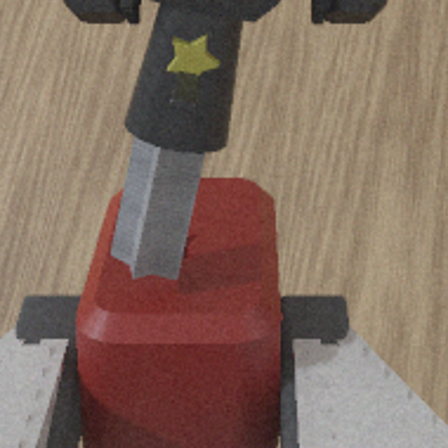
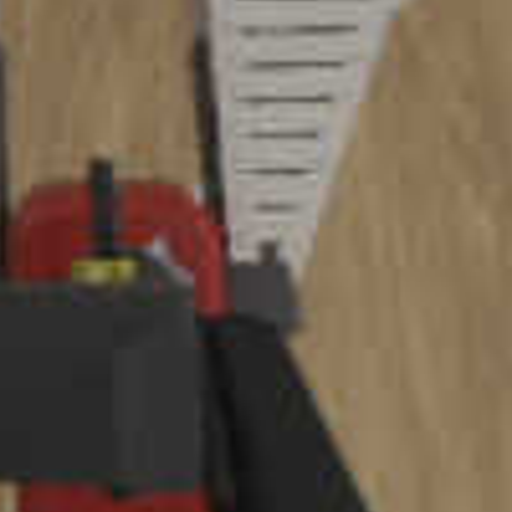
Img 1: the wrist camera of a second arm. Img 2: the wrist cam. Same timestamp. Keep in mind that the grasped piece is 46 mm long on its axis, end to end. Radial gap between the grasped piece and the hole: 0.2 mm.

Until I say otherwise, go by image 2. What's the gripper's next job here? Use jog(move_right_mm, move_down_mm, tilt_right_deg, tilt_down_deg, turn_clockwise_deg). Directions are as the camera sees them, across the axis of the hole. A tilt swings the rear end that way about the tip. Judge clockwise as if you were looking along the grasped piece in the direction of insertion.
jog(-0.9, 7.2, 12, -2, 0)
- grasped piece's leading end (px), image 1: [147, 262]
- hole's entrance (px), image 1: [165, 246]
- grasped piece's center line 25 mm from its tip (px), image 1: [198, 25]
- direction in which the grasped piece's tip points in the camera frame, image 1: [-0.21, 0.95, 0.22]
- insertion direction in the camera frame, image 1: [0.00, 0.97, 0.25]
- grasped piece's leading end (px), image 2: [151, 276]
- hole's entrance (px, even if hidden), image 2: [143, 357]
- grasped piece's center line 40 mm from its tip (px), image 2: [58, 391]
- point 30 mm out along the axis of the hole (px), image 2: [171, 451]
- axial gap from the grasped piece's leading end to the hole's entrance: 2.4 mm
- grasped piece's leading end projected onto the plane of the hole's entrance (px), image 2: [149, 272]
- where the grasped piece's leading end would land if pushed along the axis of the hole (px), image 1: [148, 284]

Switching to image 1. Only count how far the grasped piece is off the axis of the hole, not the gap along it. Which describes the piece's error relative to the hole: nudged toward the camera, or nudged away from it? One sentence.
It's nudged toward the camera.

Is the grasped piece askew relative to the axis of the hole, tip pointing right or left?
left

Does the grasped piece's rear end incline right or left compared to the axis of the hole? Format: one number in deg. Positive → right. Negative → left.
12
